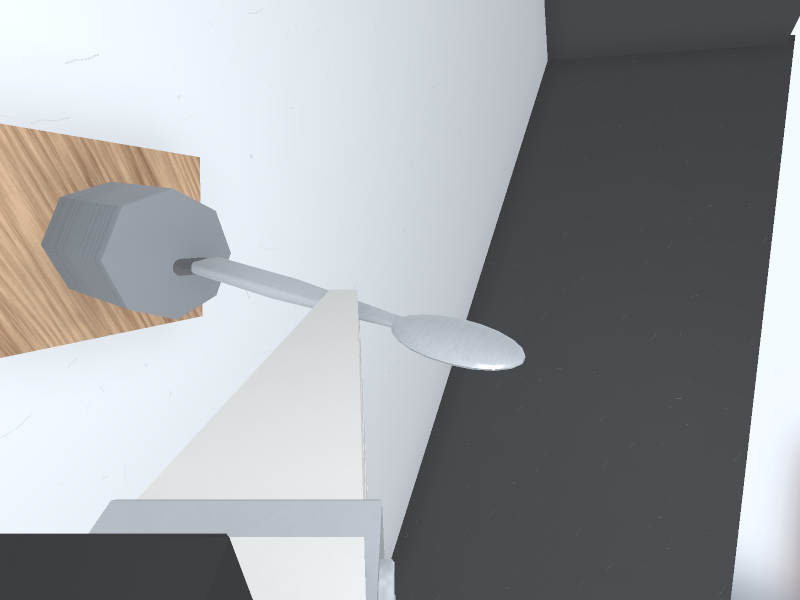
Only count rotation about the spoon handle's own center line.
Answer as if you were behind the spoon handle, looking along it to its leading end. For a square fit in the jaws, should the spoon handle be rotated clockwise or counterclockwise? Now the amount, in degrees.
Counterclockwise, 7.9°
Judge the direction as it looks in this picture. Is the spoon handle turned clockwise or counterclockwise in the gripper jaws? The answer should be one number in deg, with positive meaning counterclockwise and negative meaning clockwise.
-7.9
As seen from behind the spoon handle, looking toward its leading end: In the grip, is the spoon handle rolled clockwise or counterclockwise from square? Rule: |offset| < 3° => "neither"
Clockwise
